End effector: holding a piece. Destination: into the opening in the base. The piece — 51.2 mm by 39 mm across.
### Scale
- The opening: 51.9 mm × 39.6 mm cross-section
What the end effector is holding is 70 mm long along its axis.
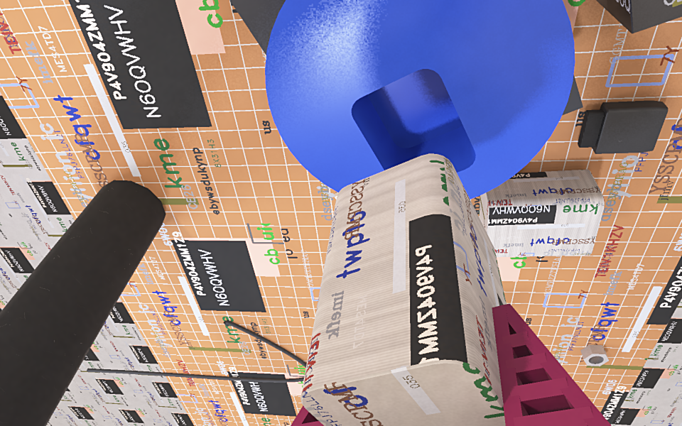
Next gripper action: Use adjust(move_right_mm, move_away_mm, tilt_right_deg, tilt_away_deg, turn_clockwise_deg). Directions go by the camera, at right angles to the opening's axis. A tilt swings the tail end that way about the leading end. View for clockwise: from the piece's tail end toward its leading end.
adjust(-0.1, -0.3, 0, 0, 0)
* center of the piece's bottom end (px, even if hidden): (417, 227)
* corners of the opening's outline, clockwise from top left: (345, 105), (434, 62), (480, 163), (398, 194)
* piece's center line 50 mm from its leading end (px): (422, 359)
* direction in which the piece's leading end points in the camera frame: [0.11, -0.63, 0.77]
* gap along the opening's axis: 59.8 mm
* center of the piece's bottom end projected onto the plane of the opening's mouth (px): (414, 135)
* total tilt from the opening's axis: 0 degrees
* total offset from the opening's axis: 0.3 mm
